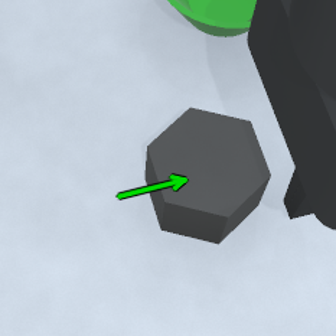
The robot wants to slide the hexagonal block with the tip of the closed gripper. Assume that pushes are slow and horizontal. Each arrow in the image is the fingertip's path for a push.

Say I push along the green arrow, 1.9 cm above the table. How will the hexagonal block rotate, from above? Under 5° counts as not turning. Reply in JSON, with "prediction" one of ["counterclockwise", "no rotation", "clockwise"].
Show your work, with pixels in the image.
The push goes from [119, 196] to [184, 179].
In the image, it goes mostly right.
The center of mass is at [204, 176].
The push's line passes through the center of mass.
Pushing right, through the center of mass, slides it with almost no turn.
Answer: {"prediction": "no rotation"}
